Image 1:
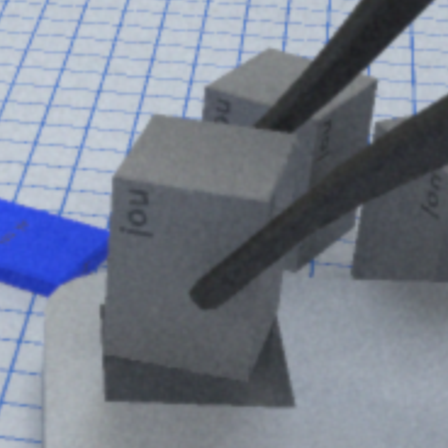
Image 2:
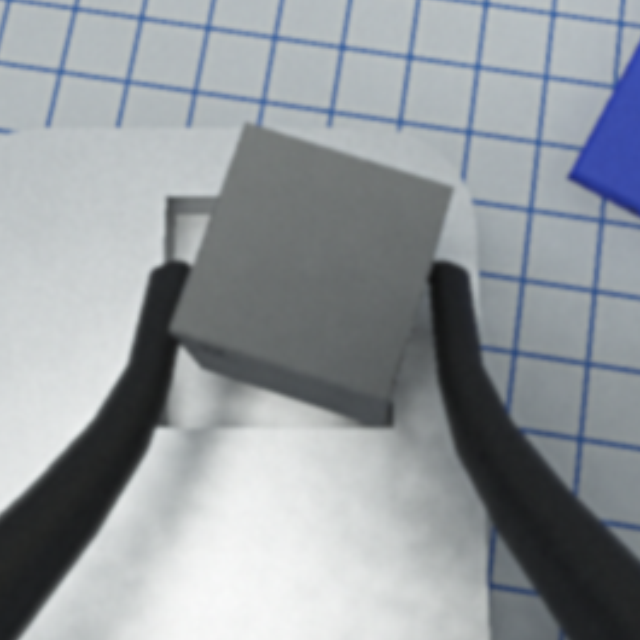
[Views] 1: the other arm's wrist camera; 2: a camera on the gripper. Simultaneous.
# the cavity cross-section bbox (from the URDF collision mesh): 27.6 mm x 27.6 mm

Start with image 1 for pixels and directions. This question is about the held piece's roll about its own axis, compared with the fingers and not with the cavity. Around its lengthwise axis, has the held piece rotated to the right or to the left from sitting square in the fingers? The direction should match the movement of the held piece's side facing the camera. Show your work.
Across its bottom, its midline runs from x=122, y=319 to x=263, y=346
Square in the fingers, that would run from x=119, y=330 to x=264, y=334
So it's rolled about 18° to the left
Final answer: Left
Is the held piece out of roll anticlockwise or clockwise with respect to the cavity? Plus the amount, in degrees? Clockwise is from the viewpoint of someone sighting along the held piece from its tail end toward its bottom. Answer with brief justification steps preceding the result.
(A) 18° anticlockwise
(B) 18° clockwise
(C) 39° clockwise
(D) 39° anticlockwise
Across its bottom, its midline runs from x=122, y=319 to x=263, y=346
Matched to the cavity, that would run from x=119, y=330 to x=264, y=334
So it's rolled about 18° clockwise
Final answer: B
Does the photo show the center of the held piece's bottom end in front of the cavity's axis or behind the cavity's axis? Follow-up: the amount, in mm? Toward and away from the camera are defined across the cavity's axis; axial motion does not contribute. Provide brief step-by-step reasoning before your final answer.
Bottom at x=191, y=332, cavity at x=193, y=353
Gap along the axis ≈ 0.5 mm
Pushed straight in, it lands at x=191, y=335
Its miss has a component of 18.2 px away from the viewer
Scale that way ≈ 3.46 px/mm
Offset = 18.2 / 3.46 = 5.3 mm
Final answer: Behind, 5.3 mm
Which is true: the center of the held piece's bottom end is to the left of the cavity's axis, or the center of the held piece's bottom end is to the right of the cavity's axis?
Left
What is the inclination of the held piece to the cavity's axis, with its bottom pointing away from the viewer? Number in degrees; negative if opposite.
0
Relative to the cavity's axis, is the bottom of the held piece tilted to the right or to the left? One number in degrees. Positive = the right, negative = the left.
1
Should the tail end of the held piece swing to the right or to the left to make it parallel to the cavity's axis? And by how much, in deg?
Right, 1°
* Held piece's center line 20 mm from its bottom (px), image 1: x=202, y=217
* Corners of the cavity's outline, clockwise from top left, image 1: x=99, y=303, x=275, y=309, x=296, y=408, x=104, y=401
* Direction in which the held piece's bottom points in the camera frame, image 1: [0.02, 0.83, 0.56]
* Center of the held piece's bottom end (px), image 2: x=320, y=308
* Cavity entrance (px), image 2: x=276, y=308
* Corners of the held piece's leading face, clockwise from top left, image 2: x=263, y=194, x=436, y=249, x=381, y=429, x=201, y=369
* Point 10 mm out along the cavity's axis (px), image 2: x=271, y=294
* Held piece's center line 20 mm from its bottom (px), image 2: x=316, y=276
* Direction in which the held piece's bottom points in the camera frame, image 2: [0.00, 0.33, 0.94]
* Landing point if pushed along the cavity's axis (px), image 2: x=320, y=309
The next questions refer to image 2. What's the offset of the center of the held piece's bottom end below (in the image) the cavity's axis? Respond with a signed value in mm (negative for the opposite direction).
0.0
